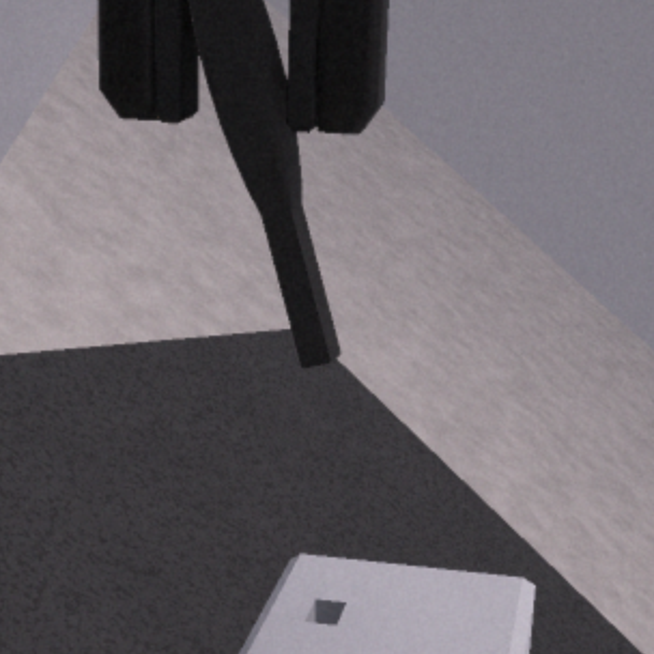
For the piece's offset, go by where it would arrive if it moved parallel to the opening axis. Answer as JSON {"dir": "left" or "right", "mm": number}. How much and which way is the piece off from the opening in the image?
{"dir": "left", "mm": 1.0}

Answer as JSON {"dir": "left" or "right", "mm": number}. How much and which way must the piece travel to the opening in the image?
{"dir": "right", "mm": 1.0}

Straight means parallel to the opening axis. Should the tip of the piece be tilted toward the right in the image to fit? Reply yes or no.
no

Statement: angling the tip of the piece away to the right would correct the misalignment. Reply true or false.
false

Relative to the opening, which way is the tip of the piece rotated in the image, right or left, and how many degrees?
Right, 17 degrees

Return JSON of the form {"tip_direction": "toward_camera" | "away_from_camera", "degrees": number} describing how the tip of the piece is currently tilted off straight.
{"tip_direction": "toward_camera", "degrees": 10}

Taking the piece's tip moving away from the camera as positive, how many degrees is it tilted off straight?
-10°

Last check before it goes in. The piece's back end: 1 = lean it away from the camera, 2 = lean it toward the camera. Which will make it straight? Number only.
2

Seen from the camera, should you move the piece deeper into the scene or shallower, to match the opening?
Shallower

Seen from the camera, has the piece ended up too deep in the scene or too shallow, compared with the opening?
Too deep
